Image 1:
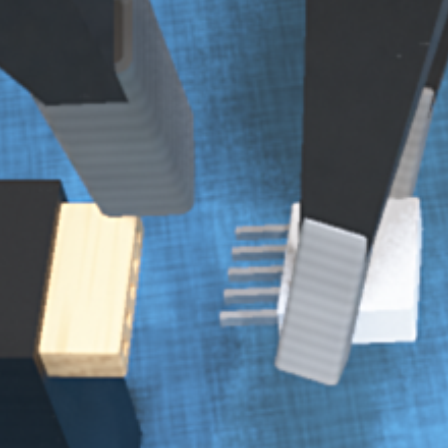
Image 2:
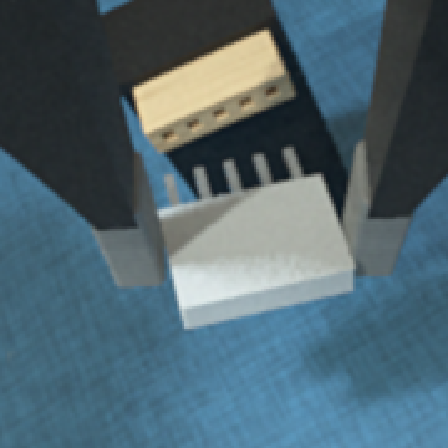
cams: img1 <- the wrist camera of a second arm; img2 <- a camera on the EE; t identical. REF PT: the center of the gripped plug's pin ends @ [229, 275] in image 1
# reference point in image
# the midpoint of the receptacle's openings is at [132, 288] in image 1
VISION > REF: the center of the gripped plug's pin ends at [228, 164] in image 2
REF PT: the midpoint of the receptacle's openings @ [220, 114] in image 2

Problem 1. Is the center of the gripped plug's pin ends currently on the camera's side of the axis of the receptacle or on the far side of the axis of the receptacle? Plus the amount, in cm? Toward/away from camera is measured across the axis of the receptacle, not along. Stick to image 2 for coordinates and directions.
Camera's side, 0.4 cm
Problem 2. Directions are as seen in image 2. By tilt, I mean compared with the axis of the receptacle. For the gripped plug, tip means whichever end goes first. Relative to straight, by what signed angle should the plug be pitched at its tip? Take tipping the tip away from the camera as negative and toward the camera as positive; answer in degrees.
+4°
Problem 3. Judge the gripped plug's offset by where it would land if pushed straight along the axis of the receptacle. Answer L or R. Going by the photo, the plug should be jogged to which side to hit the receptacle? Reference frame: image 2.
R
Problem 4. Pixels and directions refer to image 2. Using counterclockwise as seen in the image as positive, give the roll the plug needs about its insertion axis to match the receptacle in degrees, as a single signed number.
16
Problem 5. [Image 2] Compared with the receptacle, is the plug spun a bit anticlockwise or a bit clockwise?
clockwise
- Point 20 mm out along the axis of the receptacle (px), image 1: [262, 289]
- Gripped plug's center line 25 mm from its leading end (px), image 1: [394, 268]
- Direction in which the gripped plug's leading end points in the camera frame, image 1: [-1.00, 0.04, 0.08]
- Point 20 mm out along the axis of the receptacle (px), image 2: [247, 198]
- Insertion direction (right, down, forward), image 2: [-0.24, -0.88, 0.42]
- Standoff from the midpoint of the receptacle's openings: 1.5 cm
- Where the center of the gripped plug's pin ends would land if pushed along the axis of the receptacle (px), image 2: [208, 100]
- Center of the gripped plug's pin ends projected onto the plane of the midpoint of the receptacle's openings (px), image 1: [126, 274]
